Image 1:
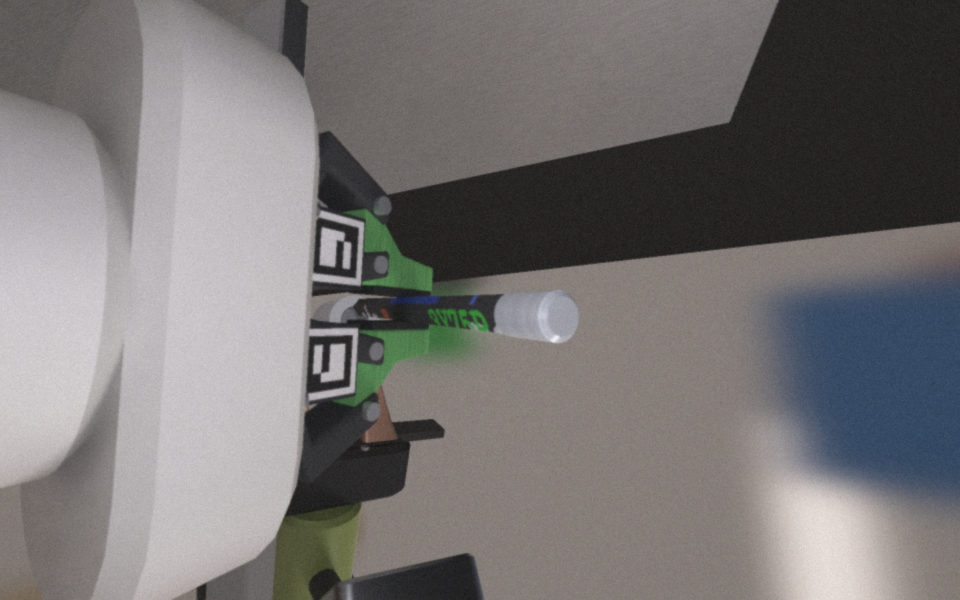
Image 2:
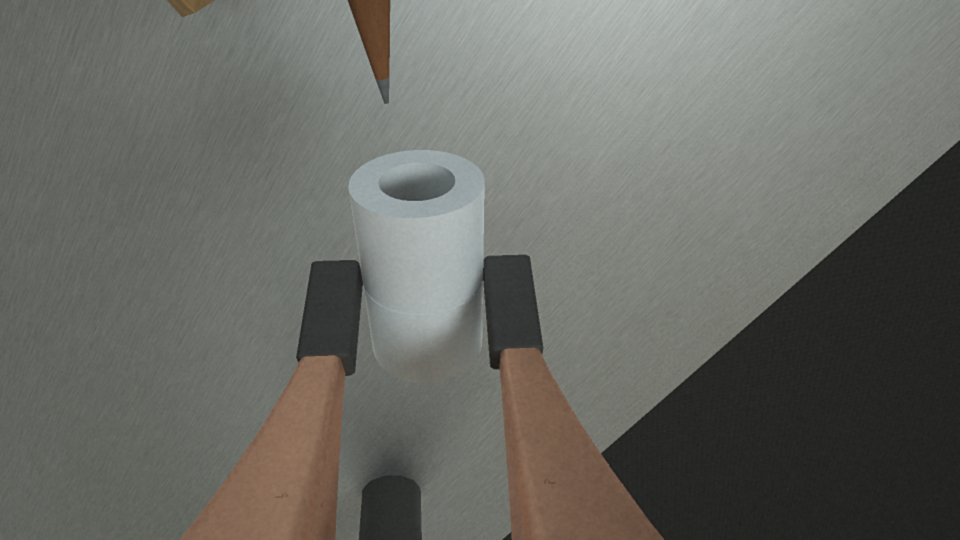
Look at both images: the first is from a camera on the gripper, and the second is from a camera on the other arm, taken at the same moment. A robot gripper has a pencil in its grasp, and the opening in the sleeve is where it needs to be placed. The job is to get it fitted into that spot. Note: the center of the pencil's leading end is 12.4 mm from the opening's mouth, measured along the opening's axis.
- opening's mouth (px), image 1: [354, 319]
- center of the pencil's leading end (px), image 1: [353, 306]
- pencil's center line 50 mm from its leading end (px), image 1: [384, 308]
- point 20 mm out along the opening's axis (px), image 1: [367, 318]
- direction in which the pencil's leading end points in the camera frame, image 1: [-0.50, 0.00, 0.87]
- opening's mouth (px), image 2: [417, 180]
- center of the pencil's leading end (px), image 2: [386, 102]
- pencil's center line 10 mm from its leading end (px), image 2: [376, 45]
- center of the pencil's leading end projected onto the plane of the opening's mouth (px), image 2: [392, 166]
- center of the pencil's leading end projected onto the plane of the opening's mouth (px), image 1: [346, 308]

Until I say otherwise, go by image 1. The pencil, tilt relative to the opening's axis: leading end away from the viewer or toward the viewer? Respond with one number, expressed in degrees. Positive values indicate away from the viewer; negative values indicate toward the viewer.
4

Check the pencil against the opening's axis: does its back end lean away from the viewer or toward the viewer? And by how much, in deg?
toward, 4°

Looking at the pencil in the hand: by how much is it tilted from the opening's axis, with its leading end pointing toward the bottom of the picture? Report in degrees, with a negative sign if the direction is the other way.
-3

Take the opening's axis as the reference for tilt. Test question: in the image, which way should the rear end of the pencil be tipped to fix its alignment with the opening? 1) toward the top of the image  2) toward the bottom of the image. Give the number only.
1

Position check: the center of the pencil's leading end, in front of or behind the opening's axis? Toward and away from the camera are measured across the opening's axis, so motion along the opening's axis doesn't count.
in front
